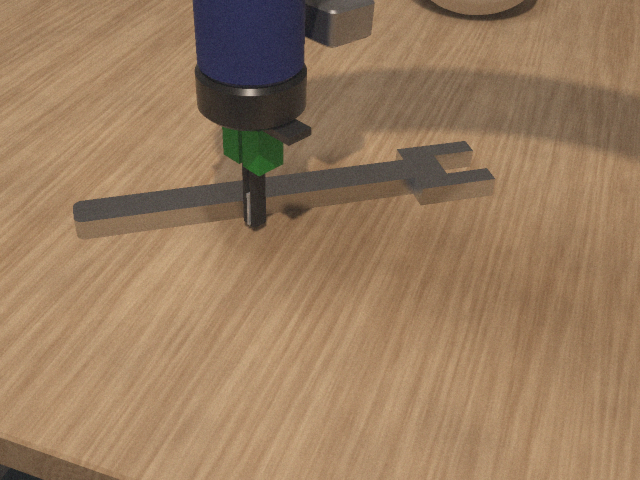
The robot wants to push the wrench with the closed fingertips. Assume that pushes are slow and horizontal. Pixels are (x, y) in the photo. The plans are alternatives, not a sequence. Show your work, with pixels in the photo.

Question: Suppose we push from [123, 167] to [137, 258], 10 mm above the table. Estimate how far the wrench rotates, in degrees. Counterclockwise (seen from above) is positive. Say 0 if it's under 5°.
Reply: Center of mass: [307, 190]
Looking along the push, its line passes 126 mm right of the center of mass.
Pushing on the right turns it counterclockwise.
Answer: 20

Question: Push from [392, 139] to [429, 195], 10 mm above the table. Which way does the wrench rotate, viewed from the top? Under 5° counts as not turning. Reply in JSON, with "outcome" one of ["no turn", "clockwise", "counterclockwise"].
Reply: Center of mass: [307, 190]
Looking along the push, its line passes 83 mm left of the center of mass.
Pushing on the left turns it clockwise.
Answer: {"outcome": "clockwise"}

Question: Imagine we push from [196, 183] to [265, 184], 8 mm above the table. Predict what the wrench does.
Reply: Center of mass: [307, 190]
Looking along the push, its line passes 4 mm left of the center of mass.
That leaves almost no lever to turn it.
Answer: It slides along with almost no turn.

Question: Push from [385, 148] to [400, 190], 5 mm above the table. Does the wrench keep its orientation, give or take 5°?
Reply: Center of mass: [307, 190]
Looking along the push, its line passes 69 mm left of the center of mass.
Pushing on the left turns it clockwise.
Answer: No.

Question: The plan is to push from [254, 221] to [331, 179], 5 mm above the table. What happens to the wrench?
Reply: Center of mass: [307, 190]
The line of the push goes through the center of mass.
That leaves almost no lever to turn it.
Answer: It slides along with almost no turn.

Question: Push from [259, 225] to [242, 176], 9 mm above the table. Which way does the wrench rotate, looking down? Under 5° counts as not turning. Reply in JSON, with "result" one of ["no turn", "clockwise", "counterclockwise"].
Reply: Center of mass: [307, 190]
Looking along the push, its line passes 43 mm left of the center of mass.
Pushing on the left turns it clockwise.
Answer: {"result": "clockwise"}

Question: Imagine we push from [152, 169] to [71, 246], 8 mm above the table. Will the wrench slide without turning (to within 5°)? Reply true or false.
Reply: Center of mass: [307, 190]
Looking along the push, its line passes 115 mm right of the center of mass.
Pushing on the right turns it counterclockwise.
Answer: false

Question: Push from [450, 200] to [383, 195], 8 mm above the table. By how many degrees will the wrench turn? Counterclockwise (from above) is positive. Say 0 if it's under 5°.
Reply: Center of mass: [307, 190]
The line of the push goes through the center of mass.
That leaves almost no lever to turn it.
Answer: 0
